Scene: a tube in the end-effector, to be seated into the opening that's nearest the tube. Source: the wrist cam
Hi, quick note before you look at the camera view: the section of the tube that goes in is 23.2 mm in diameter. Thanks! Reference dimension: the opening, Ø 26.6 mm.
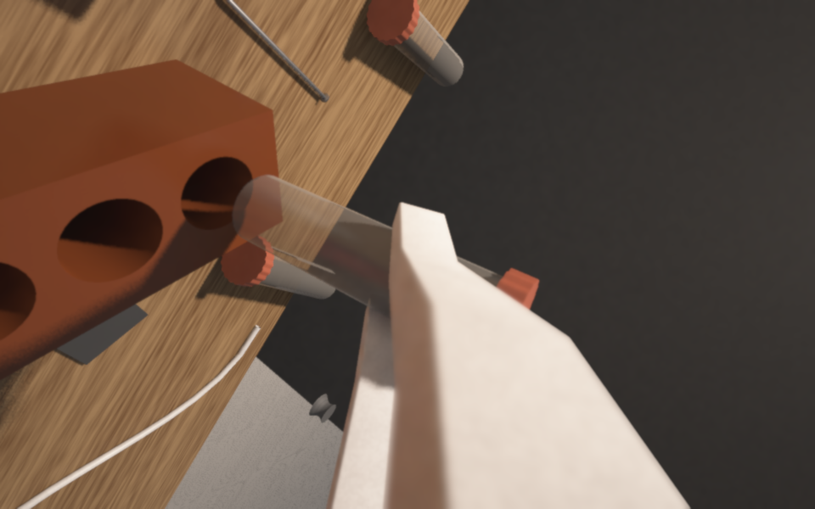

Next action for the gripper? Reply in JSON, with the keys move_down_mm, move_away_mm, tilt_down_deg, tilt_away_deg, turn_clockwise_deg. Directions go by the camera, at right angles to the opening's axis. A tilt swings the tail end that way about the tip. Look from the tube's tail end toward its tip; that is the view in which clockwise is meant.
{"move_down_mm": 3.8, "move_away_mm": -4.9, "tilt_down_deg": 6, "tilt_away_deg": 2, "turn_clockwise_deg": 0}
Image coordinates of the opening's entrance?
[219, 194]
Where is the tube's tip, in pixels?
[259, 207]
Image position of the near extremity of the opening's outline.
[190, 175]
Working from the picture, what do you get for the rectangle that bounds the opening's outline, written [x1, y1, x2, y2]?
[181, 156, 253, 229]
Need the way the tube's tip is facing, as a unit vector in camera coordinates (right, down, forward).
[-0.84, -0.39, 0.38]
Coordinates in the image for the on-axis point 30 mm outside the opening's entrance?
[281, 236]
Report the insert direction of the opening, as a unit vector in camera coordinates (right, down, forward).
[-0.80, -0.49, 0.36]
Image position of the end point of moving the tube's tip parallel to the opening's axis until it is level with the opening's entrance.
[235, 191]
